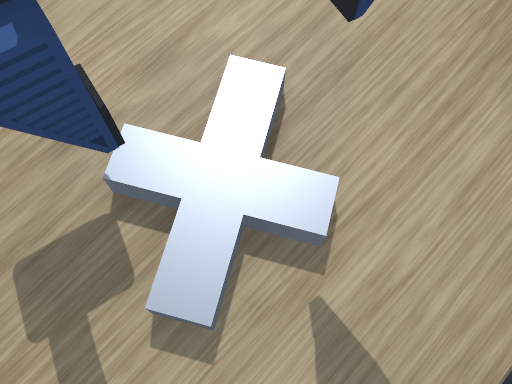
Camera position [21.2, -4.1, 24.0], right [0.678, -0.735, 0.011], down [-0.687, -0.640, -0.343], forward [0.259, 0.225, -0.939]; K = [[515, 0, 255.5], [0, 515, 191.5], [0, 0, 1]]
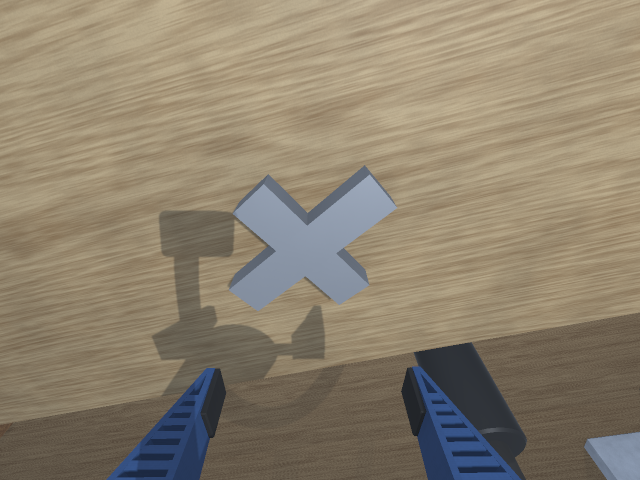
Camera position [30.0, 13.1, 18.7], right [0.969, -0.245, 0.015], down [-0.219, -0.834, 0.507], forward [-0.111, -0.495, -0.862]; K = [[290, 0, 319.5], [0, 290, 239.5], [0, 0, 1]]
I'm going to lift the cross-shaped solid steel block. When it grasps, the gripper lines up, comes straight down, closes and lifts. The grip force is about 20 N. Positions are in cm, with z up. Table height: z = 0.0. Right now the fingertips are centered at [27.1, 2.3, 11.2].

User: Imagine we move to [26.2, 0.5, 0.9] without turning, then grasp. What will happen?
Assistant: A finger hits the cross-shaped solid steel block on the way in.

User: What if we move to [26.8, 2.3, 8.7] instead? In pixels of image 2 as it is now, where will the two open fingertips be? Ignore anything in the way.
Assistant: [230, 333] and [382, 333]

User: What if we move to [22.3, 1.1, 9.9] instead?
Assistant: [149, 386] and [301, 385]

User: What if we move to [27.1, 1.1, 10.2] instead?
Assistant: [240, 377] and [401, 376]

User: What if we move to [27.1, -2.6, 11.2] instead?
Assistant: [264, 439] and [413, 437]
